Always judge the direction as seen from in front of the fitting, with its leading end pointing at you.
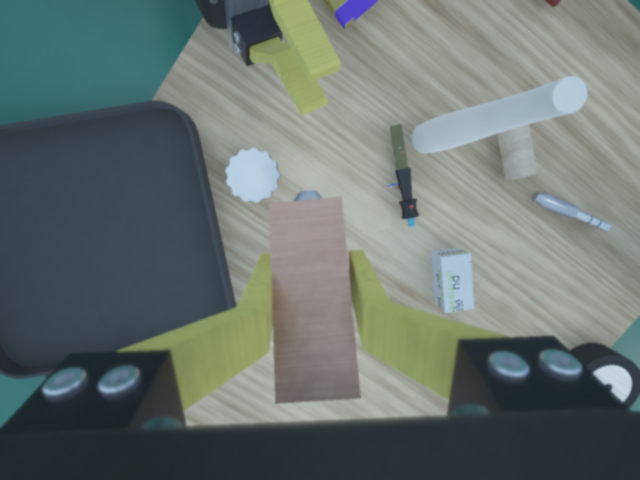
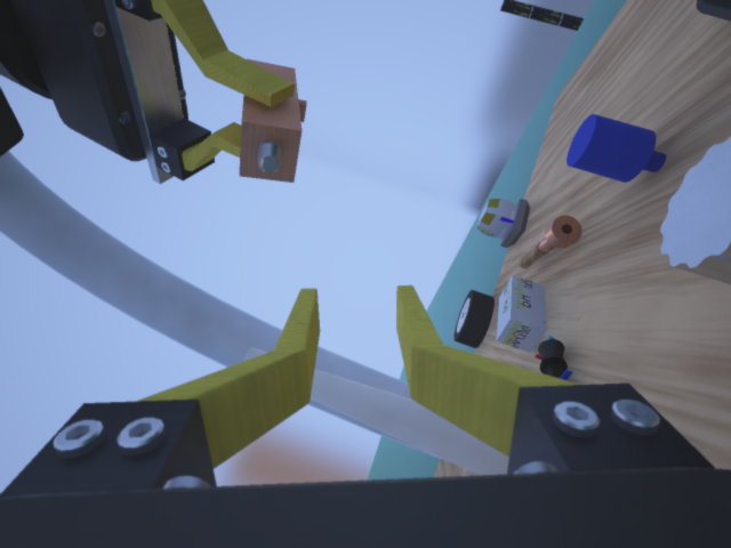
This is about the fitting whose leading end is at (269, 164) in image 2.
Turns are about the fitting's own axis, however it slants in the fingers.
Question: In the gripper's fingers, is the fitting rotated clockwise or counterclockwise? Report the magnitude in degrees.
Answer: clockwise, 6°
